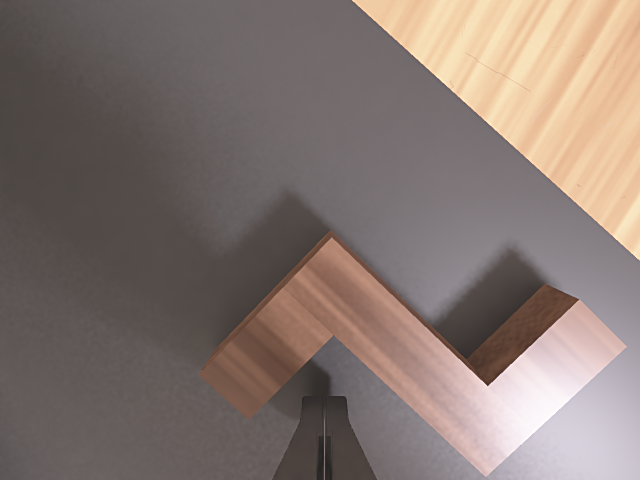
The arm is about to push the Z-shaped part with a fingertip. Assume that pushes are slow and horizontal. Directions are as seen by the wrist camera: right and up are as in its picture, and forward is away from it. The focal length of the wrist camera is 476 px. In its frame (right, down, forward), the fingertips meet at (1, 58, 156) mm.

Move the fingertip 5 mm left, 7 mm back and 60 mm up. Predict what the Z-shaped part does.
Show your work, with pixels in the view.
The push goes from (324, 418) to (309, 235).
In the view, it goes mostly up.
The center of mass is at (404, 348). Projected to the push's height, it's at (402, 344).
The push's line passes left of the center of mass.
Pushing up, left of the center of mass, turns it clockwise.
Answer: It slides, and turns clockwise by about 35° (seen from above).
